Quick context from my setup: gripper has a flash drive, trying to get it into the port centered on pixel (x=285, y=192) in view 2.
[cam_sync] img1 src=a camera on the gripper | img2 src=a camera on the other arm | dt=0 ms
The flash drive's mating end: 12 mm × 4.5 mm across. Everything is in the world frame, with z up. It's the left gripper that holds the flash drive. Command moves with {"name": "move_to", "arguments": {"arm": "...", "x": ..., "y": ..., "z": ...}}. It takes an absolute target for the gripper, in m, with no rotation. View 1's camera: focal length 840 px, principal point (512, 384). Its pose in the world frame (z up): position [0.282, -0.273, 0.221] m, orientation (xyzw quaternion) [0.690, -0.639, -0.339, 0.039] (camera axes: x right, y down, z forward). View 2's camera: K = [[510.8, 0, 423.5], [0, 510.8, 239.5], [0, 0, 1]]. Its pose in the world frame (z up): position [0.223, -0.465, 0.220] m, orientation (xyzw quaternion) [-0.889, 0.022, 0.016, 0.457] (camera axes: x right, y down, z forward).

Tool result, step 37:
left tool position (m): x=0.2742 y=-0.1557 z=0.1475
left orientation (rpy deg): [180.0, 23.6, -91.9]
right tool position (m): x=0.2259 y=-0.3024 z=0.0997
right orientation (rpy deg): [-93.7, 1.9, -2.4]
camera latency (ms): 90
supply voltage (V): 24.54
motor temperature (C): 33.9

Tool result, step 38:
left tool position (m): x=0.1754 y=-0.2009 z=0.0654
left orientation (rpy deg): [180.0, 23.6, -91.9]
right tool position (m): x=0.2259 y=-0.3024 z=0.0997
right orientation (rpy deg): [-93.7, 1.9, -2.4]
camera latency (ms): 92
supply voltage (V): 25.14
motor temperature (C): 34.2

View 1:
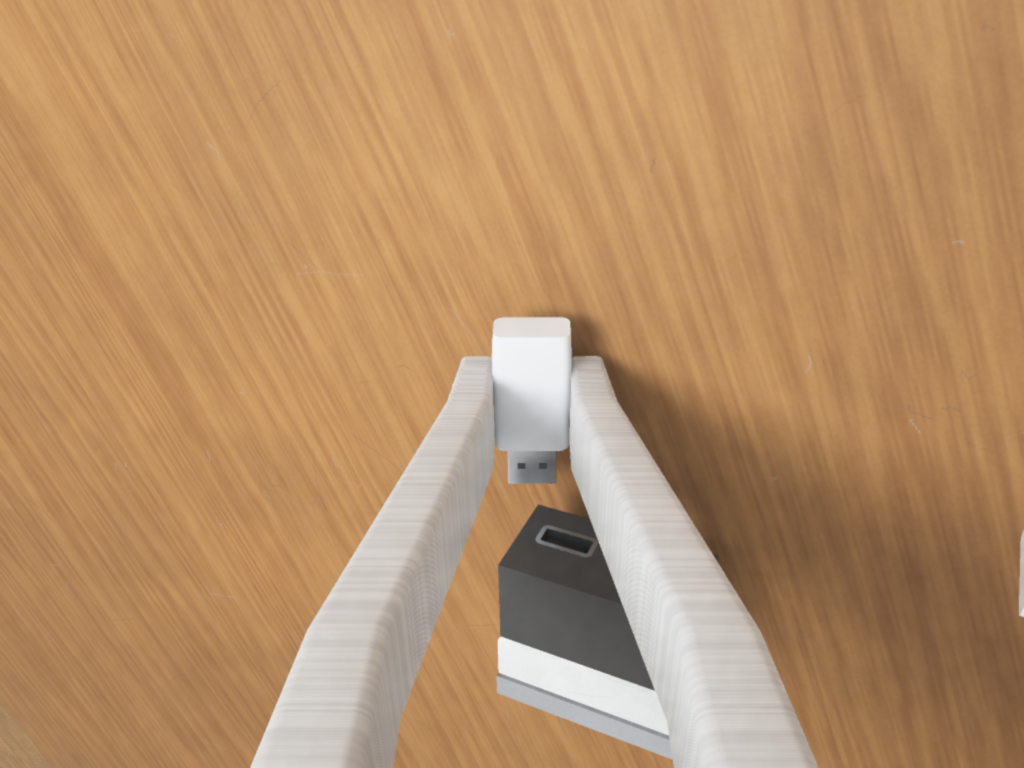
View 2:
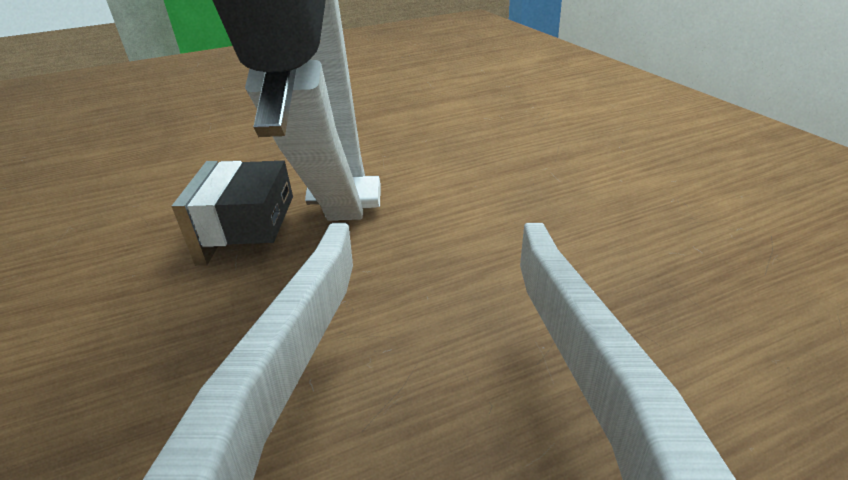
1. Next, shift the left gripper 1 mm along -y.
{"name": "move_to", "arguments": {"arm": "left", "x": 0.1754, "y": -0.2019, "z": 0.0654}}

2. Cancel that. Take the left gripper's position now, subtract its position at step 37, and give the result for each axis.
x=-0.0988 y=-0.0452 z=-0.0821
